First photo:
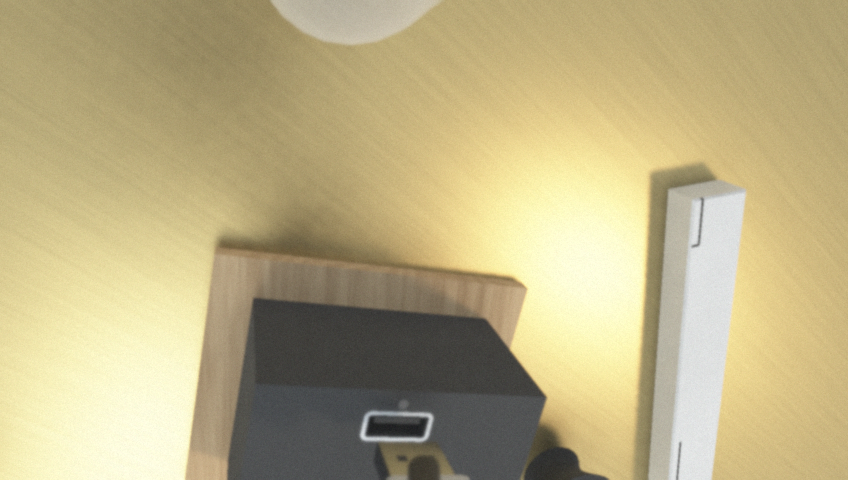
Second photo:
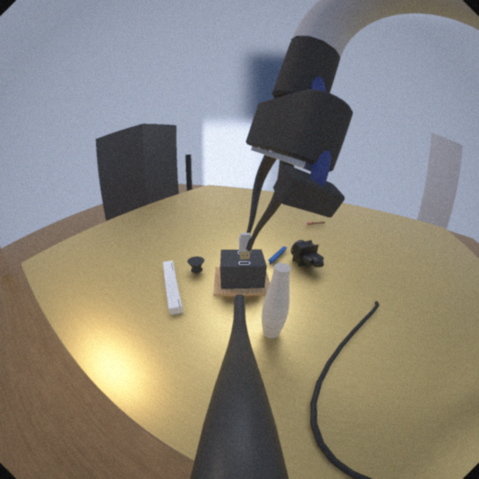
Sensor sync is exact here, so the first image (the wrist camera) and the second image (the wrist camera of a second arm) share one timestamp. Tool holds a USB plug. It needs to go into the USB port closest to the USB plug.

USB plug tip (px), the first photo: [405, 451]
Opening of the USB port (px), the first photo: [397, 426]
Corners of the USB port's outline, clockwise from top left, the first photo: [368, 414], [430, 416], [424, 438], [363, 437]
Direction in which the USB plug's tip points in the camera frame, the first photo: [-0.29, -0.27, 0.92]
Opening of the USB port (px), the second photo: [244, 263]
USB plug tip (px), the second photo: [244, 258]
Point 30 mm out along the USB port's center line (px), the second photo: [245, 242]
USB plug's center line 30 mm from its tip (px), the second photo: [245, 238]
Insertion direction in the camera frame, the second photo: [-0.02, 0.90, 0.43]
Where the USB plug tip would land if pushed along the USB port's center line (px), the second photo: [244, 263]
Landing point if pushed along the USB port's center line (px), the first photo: [396, 426]

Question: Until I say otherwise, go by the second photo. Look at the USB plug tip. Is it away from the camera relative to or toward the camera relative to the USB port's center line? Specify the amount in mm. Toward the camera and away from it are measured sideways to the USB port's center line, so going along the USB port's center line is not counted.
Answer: Toward, 0.1 mm

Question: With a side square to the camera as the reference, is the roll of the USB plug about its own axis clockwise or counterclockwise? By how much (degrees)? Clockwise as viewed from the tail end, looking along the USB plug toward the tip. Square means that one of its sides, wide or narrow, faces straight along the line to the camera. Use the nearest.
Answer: Unclear from this view: probably between 29 deg clockwise and 19 deg counterclockwise. I'd look again from closer, or from another side.

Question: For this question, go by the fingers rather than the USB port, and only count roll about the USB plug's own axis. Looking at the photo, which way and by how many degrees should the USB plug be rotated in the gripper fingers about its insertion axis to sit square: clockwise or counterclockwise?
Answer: counterclockwise, 12°

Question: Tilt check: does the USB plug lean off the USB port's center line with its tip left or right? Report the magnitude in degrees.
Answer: 0 deg

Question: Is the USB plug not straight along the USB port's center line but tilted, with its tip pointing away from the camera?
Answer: Yes

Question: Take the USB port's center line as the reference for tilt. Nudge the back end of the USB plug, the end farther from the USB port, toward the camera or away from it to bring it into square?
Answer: Away from it
